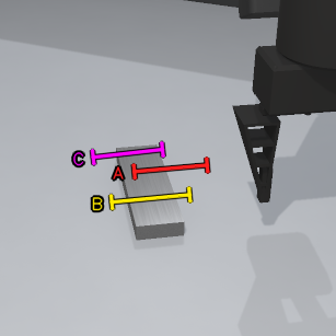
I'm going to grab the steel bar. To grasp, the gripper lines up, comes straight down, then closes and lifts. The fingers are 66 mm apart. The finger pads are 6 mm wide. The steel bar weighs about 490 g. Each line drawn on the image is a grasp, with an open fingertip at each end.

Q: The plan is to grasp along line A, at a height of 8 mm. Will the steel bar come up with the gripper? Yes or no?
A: No
